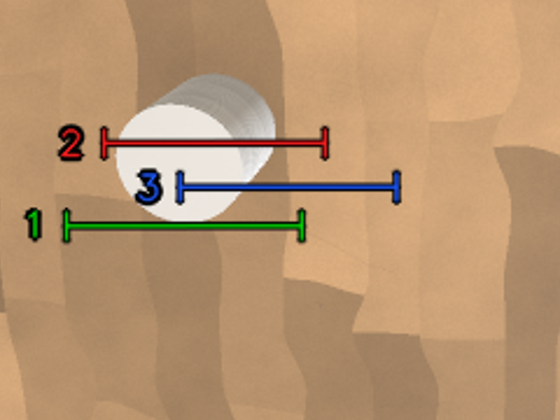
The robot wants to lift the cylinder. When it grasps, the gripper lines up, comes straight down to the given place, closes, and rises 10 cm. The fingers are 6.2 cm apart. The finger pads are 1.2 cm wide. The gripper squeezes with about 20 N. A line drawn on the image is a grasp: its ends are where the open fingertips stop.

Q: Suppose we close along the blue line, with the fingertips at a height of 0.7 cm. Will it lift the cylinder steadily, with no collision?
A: No
